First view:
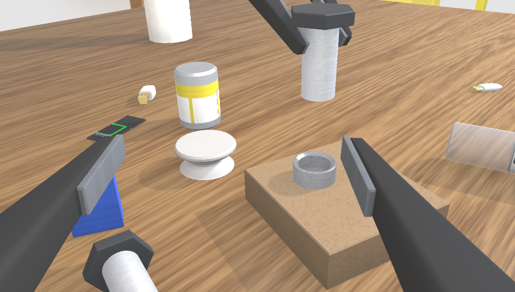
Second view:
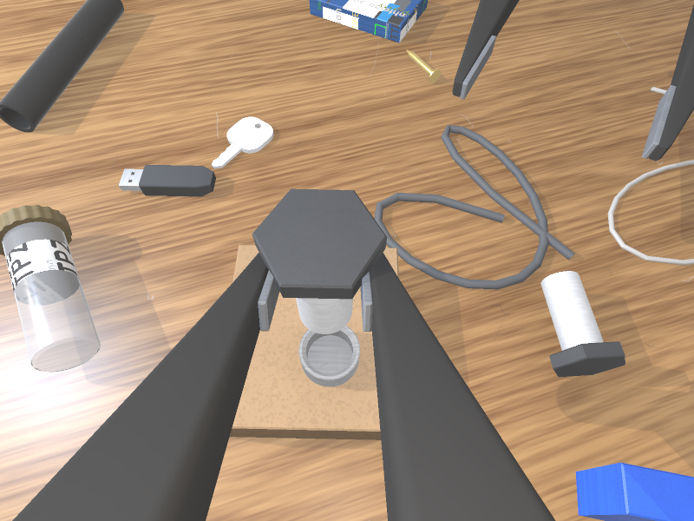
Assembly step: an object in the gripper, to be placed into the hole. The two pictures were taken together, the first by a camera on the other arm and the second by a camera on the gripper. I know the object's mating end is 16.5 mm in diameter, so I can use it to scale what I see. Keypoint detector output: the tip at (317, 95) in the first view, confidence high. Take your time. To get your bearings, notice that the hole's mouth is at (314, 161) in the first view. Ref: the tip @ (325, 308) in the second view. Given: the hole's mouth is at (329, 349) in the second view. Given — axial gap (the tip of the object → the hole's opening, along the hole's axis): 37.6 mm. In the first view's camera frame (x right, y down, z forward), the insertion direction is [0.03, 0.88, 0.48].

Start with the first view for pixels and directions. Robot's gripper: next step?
It's lined up and straight, so guide it straight in.
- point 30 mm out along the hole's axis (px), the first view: (317, 109)
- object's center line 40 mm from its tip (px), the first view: (321, 10)
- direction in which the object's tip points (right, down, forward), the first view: [0.03, 0.88, 0.48]
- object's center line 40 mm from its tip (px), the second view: (319, 237)
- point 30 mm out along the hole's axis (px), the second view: (326, 318)
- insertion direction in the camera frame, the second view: [-0.01, 0.50, 0.86]
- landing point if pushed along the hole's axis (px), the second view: (329, 349)
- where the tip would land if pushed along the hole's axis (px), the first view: (314, 161)
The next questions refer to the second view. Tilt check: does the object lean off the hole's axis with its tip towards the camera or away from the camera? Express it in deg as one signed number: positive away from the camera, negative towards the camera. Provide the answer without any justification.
0
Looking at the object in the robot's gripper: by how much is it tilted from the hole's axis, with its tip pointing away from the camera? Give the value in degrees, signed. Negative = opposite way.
0
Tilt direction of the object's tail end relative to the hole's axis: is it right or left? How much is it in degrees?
0°
